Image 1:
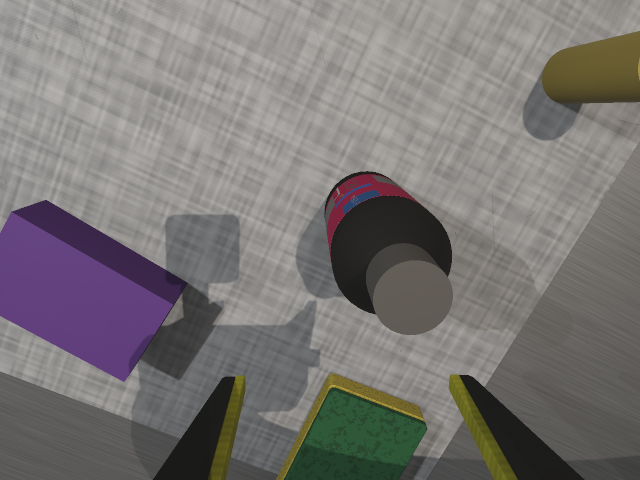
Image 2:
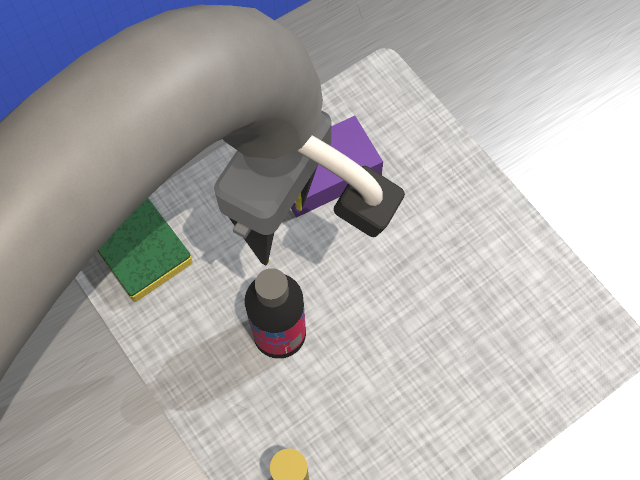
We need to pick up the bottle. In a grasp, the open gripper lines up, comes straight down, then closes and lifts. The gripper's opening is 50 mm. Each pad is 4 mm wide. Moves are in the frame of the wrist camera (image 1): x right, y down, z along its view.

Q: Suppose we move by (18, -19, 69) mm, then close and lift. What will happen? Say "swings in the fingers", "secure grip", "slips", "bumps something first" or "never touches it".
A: secure grip

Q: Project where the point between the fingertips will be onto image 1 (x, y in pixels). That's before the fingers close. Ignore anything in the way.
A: (382, 280)
